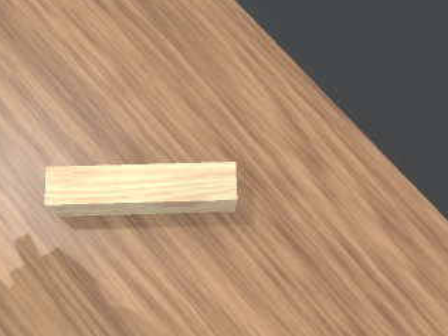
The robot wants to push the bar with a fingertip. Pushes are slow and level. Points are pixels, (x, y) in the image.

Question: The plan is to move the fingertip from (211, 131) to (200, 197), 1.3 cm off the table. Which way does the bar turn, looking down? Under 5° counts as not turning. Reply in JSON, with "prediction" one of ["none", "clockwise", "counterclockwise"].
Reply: {"prediction": "clockwise"}
